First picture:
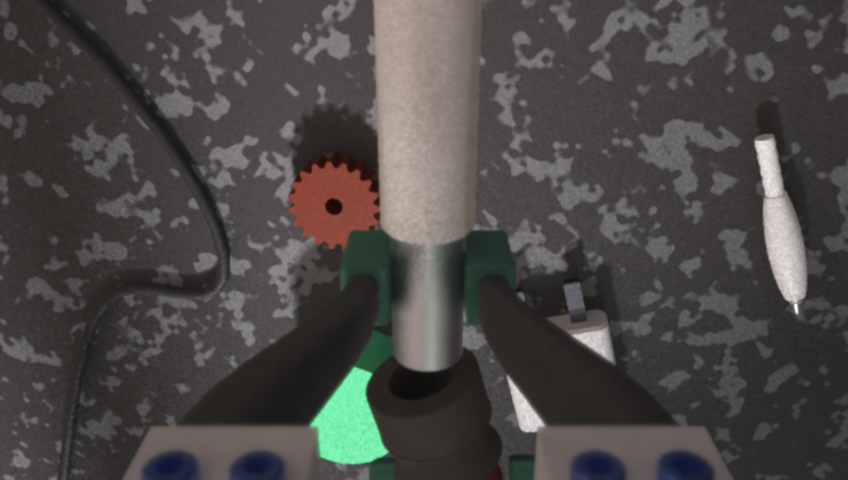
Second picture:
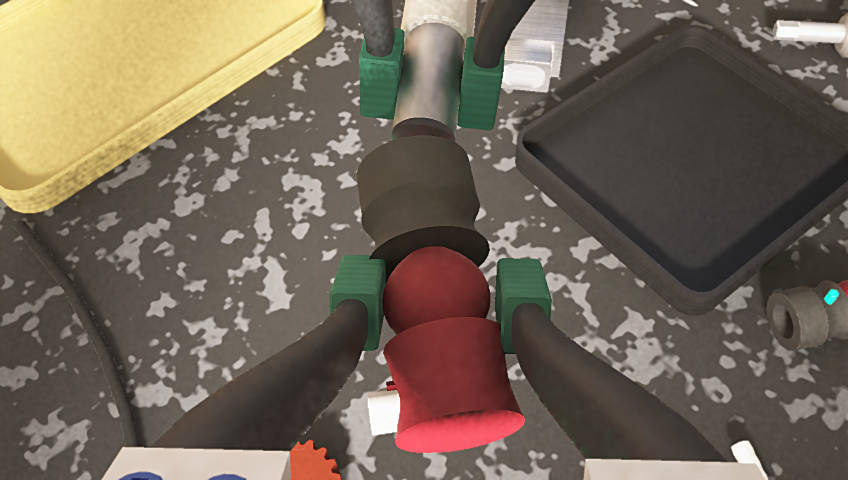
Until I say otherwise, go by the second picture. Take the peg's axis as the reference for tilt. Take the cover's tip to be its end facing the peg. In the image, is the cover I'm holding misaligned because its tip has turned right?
No
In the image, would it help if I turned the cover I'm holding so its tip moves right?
Yes
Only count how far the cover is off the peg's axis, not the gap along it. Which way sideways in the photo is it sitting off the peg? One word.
left
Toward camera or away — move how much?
1.3 mm toward the camera.
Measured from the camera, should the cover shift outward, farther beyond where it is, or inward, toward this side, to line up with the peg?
Inward
